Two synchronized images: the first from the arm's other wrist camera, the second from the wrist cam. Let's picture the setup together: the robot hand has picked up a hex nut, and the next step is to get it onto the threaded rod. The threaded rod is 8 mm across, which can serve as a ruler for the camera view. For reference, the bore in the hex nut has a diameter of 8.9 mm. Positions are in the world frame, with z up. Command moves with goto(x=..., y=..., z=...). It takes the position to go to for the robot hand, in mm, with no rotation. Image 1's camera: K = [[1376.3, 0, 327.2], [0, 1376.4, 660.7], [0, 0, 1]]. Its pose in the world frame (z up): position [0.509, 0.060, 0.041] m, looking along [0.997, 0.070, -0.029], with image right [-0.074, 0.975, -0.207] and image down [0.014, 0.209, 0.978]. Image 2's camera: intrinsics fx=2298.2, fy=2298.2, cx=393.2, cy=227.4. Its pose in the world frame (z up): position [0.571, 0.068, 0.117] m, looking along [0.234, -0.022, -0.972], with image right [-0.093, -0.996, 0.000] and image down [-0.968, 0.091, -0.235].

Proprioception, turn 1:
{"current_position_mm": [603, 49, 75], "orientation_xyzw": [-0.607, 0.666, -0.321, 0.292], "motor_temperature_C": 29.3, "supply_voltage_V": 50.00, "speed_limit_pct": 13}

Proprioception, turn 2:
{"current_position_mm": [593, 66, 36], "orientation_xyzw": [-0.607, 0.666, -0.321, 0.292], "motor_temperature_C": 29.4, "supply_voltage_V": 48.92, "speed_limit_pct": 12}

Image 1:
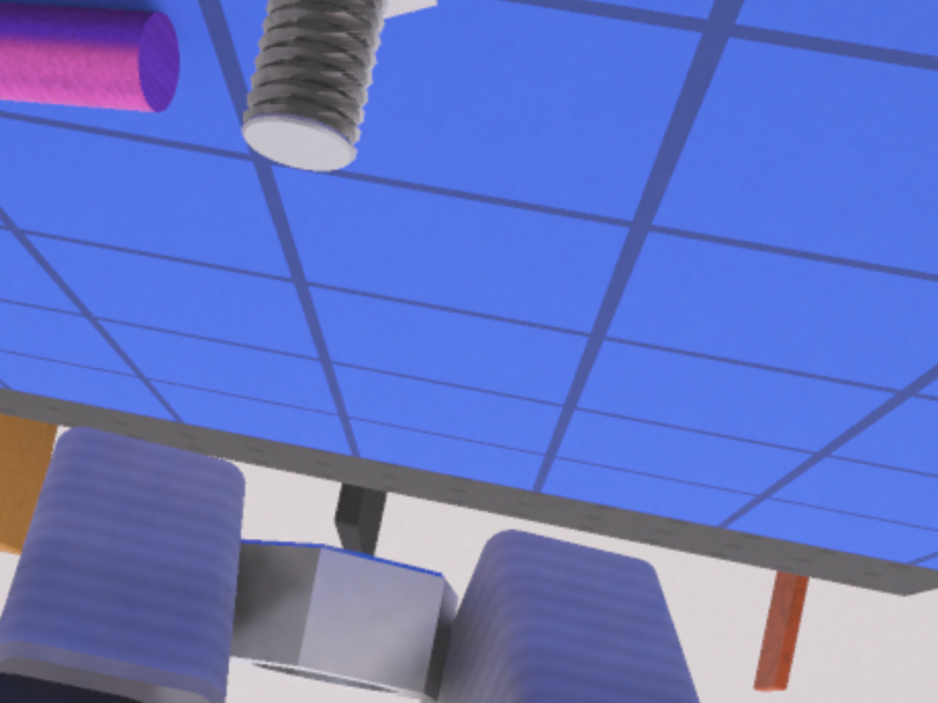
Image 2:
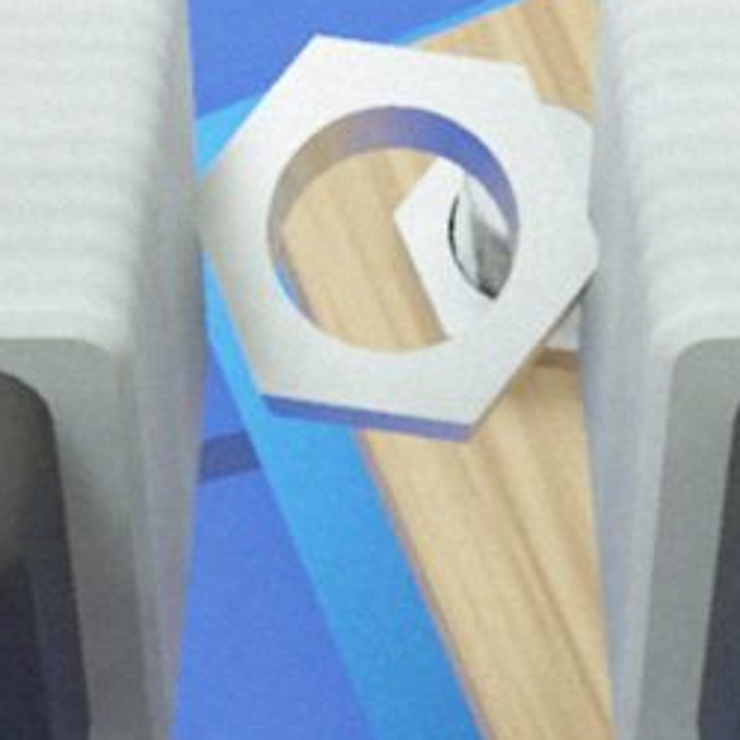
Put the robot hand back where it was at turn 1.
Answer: goto(x=603, y=49, z=75)
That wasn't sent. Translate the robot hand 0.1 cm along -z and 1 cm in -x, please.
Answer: goto(x=583, y=66, z=35)
